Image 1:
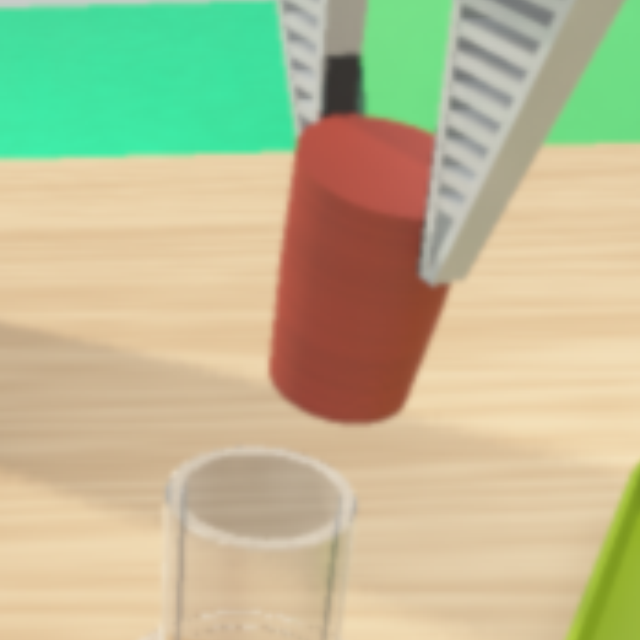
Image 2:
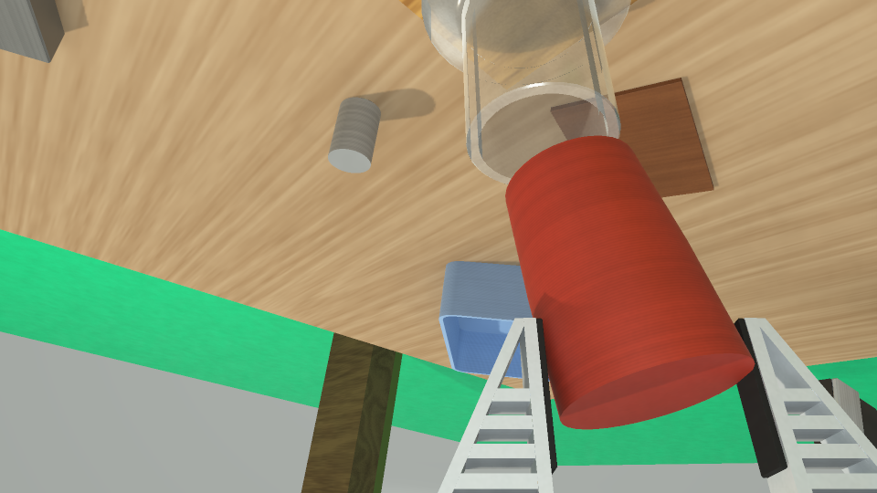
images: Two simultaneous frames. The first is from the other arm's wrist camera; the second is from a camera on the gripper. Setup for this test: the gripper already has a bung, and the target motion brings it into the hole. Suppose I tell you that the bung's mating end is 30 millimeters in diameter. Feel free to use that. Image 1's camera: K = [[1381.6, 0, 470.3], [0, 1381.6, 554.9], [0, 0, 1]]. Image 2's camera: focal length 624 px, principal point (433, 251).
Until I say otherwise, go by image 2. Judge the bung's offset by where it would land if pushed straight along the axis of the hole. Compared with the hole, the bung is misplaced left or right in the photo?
Right
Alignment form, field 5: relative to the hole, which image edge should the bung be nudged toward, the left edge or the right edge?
Left edge
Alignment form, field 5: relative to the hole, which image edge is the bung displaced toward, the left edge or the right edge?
Right edge
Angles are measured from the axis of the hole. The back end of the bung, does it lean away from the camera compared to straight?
Yes
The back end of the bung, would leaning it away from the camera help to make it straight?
No
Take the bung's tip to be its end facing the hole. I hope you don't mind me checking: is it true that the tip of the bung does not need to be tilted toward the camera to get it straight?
Yes
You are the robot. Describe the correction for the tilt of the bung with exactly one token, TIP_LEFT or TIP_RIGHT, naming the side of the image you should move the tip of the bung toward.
TIP_RIGHT
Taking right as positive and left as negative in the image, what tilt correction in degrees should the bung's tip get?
11°
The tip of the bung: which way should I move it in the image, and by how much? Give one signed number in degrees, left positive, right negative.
-11°
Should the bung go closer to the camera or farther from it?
Farther
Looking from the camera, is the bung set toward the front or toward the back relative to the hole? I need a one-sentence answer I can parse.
It is set toward the front.
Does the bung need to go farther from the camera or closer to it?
Farther from the camera, by 12.9 mm.
